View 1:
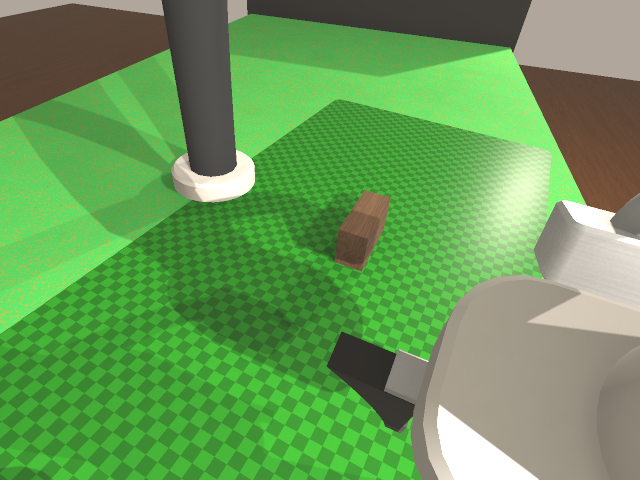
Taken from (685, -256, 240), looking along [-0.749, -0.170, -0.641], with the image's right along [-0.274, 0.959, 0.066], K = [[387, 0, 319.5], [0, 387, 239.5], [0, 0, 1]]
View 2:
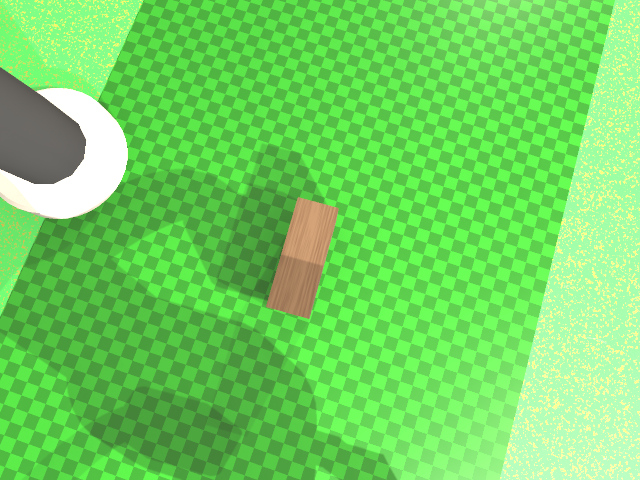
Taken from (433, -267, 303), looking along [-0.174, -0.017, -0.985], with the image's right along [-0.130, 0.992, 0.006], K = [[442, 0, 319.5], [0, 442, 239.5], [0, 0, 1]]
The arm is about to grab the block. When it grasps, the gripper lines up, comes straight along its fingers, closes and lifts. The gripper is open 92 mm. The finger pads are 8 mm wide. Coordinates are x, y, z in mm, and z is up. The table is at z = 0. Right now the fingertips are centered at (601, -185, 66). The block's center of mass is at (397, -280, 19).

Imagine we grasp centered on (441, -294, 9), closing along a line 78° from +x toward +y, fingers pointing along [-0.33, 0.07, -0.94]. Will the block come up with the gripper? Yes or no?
No
